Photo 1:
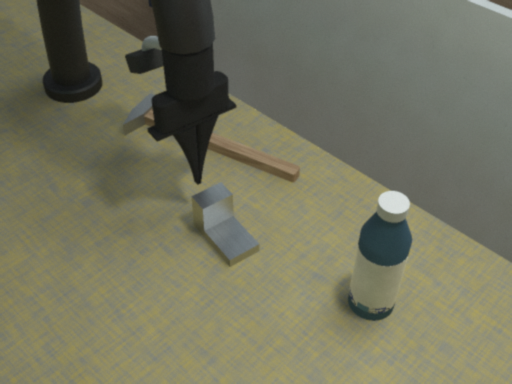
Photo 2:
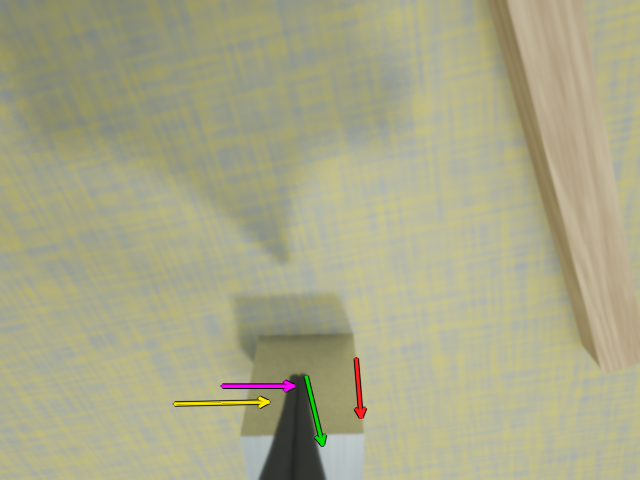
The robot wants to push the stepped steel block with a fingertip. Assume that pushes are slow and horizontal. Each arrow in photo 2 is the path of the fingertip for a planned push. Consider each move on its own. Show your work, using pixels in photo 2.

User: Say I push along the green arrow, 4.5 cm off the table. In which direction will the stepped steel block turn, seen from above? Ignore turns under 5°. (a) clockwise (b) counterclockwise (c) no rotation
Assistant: Center of mass: [307, 411]
Path: [306, 376] to [322, 444]
Looking along the push, its line passes 0.8 cm left of the center of mass.
Pushing on the left turns it clockwise.
Answer: a

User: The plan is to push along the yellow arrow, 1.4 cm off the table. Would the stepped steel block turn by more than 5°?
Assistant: Center of mass: [307, 411]
Path: [175, 404] to [267, 402]
The line of the push goes through the center of mass.
That leaves almost no lever to turn it.
Answer: No
